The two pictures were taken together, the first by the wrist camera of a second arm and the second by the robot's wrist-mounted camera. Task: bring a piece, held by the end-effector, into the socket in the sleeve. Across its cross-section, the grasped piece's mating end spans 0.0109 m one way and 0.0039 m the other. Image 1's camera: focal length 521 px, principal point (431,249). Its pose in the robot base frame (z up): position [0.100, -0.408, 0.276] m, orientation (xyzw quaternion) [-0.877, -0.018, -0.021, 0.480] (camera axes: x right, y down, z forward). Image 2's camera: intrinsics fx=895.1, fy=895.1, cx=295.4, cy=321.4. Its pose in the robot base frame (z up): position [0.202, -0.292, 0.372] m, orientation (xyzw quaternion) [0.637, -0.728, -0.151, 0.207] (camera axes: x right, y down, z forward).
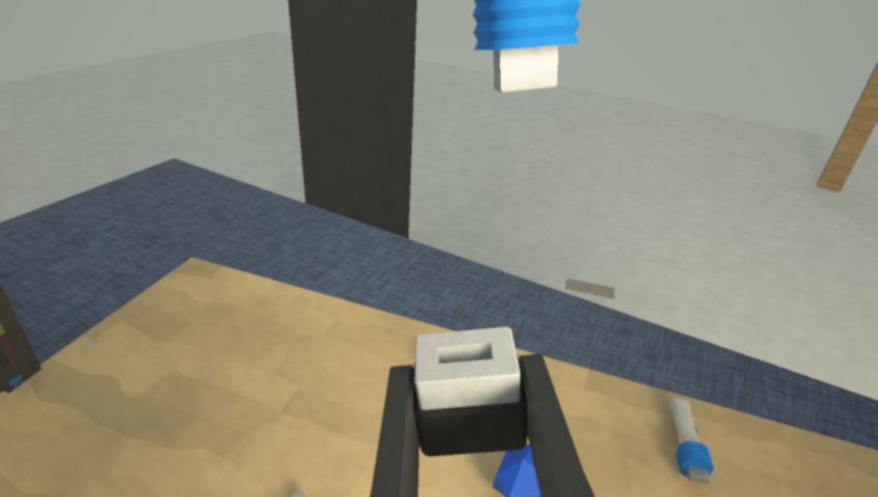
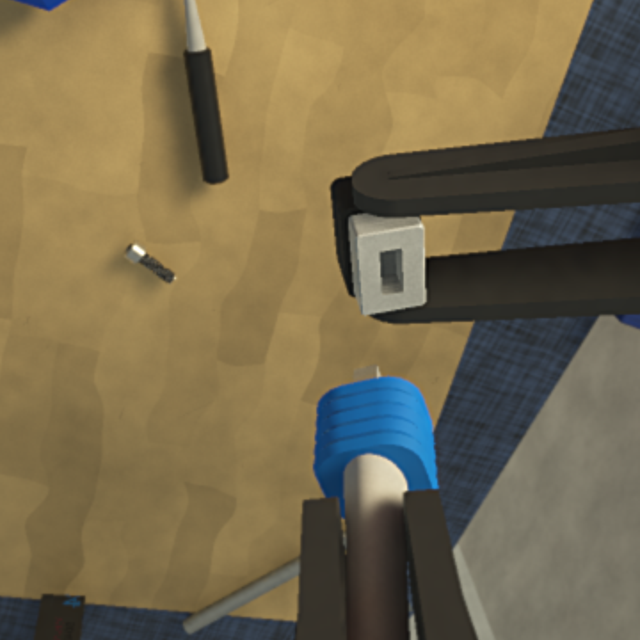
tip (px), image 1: (525,88)
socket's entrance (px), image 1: (464,353)
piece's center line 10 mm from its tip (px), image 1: (525,31)
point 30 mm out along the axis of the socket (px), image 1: (453,239)
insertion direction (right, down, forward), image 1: [0.11, 0.83, 0.55]
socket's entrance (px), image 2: (391,272)
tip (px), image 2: (374,389)
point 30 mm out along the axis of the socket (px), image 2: (426,359)
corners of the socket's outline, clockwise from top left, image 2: (379,252), (402,248), (403,291), (381,295)
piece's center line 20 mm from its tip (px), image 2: (375,480)
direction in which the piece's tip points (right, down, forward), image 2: [0.06, -0.61, 0.79]
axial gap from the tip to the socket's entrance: 52.5 mm
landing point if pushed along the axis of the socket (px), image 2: (322,222)
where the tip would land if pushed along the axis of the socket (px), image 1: (526,304)

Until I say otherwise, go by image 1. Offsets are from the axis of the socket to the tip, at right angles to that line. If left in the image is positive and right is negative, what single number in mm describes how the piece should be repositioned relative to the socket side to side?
+14.7 mm

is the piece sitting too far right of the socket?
yes

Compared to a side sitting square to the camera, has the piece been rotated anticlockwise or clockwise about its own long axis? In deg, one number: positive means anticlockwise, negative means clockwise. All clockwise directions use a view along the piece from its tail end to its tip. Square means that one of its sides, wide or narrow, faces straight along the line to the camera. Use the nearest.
22.4

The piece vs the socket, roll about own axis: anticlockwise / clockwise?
anticlockwise

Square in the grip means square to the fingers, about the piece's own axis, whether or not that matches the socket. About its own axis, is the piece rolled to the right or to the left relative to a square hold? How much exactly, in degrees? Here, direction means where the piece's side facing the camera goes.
12.8° right

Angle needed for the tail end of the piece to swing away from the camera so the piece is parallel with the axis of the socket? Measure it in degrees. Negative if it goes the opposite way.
-11.7

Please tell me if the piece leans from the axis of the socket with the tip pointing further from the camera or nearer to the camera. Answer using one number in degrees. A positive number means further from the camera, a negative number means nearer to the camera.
-11.7

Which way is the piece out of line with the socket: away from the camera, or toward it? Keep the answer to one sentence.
It is out of line away from the camera.

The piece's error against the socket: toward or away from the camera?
Away
